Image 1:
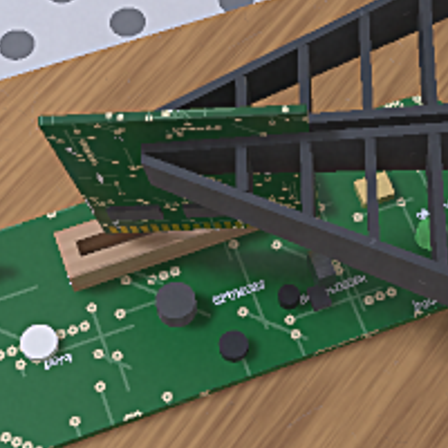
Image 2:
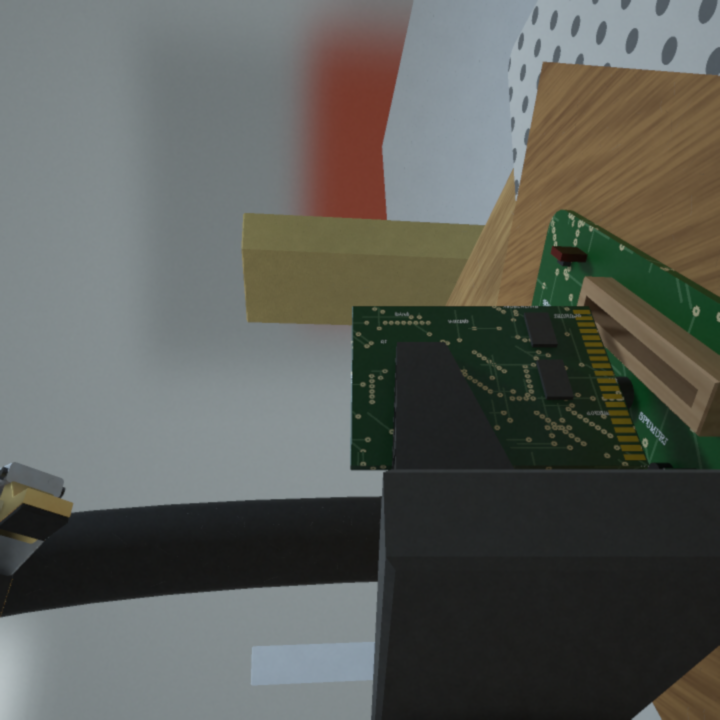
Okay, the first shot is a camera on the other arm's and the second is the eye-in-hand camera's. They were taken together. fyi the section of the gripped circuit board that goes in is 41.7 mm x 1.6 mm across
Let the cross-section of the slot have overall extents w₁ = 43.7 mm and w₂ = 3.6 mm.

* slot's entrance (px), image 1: [185, 213]
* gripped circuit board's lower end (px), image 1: [213, 225]
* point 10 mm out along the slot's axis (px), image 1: [181, 190]
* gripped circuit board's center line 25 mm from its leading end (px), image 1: [195, 178]
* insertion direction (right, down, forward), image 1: [-0.03, 0.43, 0.90]
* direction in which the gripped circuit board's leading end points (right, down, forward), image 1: [0.04, 0.32, 0.95]
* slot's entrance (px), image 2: [630, 343]
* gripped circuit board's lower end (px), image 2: [615, 379]
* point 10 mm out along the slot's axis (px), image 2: [583, 342]
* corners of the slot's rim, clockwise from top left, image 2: [586, 295], [698, 389], [691, 408], [582, 309]
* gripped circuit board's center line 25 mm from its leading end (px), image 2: [488, 379]
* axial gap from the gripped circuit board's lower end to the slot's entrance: 3.6 mm
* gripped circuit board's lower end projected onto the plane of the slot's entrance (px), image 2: [632, 379]
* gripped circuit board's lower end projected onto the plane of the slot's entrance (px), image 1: [213, 233]
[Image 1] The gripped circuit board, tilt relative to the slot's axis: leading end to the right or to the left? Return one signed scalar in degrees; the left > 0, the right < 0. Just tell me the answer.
-5.0
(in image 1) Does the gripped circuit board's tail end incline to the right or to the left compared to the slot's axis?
left
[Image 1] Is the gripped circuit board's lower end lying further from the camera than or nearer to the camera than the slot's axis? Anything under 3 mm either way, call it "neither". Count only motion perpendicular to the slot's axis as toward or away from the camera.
nearer
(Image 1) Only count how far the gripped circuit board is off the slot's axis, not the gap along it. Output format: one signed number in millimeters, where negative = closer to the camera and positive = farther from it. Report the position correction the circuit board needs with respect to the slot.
5.1
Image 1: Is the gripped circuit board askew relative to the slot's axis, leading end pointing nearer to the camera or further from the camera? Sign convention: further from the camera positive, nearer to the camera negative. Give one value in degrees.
+5.7
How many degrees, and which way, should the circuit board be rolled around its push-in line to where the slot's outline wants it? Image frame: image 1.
19.6° counterclockwise.
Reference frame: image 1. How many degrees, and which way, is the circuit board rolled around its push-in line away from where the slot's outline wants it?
19.6° clockwise.
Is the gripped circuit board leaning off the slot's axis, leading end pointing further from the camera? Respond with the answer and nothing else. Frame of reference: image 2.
no
